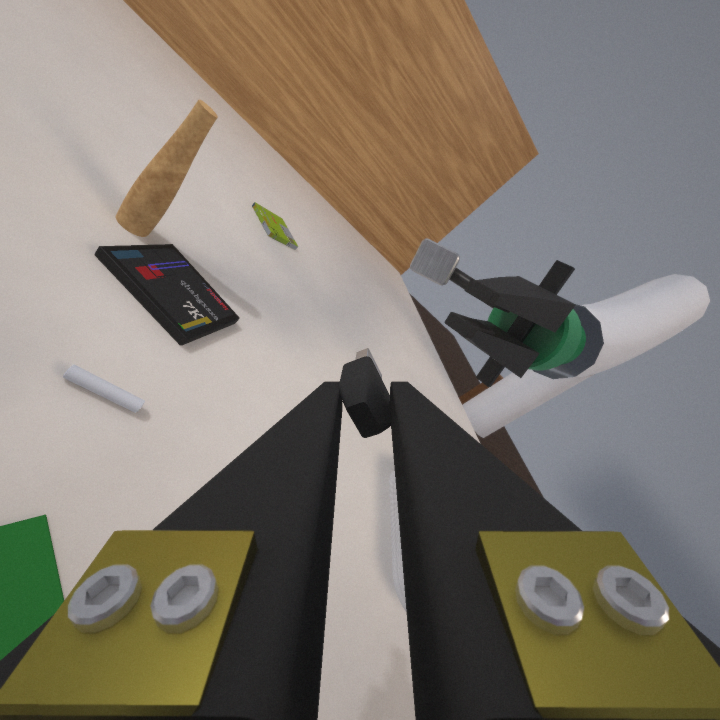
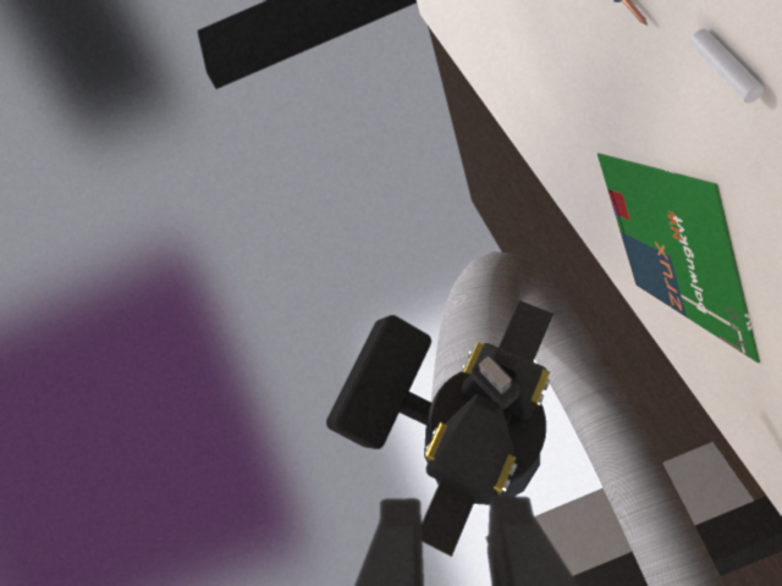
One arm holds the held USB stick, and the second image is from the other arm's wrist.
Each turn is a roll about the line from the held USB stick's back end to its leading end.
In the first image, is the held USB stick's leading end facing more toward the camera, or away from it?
away
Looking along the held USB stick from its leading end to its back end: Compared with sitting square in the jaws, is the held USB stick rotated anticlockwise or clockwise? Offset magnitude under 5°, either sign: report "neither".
clockwise
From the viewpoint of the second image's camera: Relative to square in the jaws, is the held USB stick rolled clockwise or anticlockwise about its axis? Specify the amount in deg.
24° clockwise
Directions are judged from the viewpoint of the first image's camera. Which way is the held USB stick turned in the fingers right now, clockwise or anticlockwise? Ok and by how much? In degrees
24° anticlockwise
